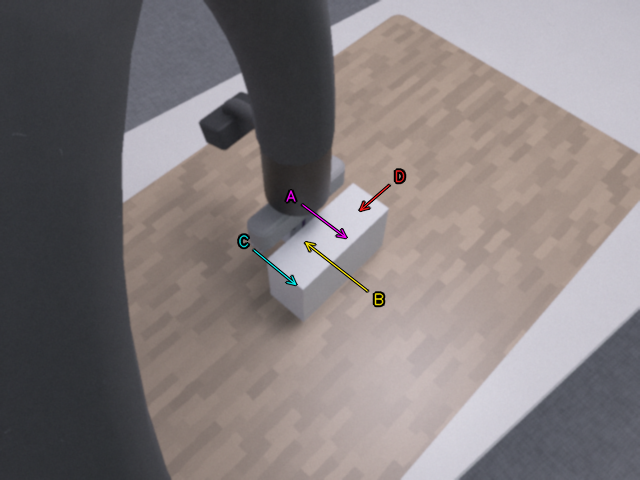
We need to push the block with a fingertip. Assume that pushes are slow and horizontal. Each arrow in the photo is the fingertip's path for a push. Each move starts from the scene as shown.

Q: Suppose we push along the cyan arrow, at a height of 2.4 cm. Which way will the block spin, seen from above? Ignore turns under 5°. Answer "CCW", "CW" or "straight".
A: CCW

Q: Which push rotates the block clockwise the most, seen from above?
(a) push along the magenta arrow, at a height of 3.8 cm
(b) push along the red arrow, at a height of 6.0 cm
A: (a)
